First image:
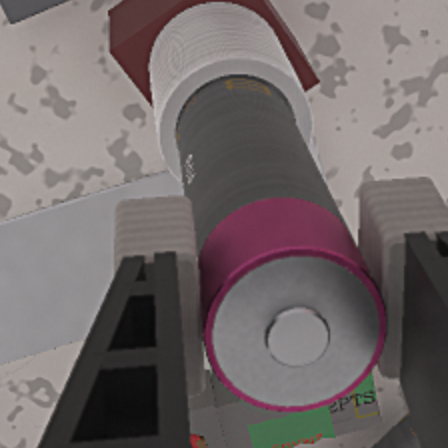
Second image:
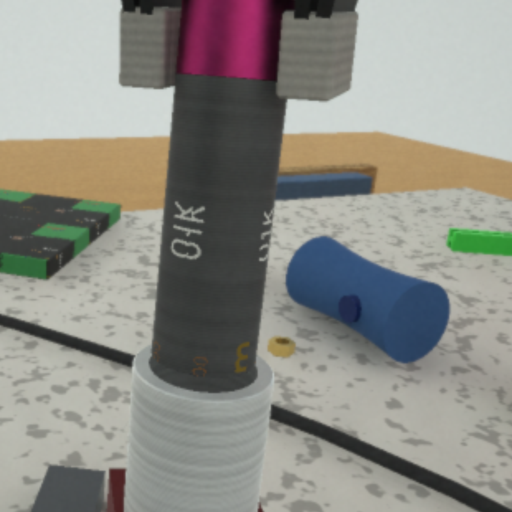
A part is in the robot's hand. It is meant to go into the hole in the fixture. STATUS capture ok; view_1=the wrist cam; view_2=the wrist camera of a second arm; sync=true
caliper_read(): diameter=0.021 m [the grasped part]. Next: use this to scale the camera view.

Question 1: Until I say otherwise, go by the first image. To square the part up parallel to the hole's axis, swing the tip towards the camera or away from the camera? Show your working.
If it were straight, the part would be seen about 24° from end-on
It's seen about 19° from end-on
Its tail end leans 24 - 19 = 5° towards the camera, so its tip points away from the camera
=> towards

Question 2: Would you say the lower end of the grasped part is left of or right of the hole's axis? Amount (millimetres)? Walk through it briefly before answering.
Tip at [235, 134], hole at [236, 131]
Gap along the axis ≈ 1.6 mm
Pushed straight in, it lands at [234, 130]
Its miss has a component of 1.2 px left
Scale that way ≈ 5.55 px/mm
Offset = 1.2 / 5.55 = 0.2 mm
=> 0.2 mm left
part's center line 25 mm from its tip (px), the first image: [251, 186]
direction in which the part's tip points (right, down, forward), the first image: [-0.07, -0.30, 0.95]
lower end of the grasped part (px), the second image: [202, 358]
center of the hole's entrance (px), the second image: [203, 366]
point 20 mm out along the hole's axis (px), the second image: [212, 273]
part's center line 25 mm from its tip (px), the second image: [215, 237]
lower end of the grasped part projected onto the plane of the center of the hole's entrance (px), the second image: [202, 365]
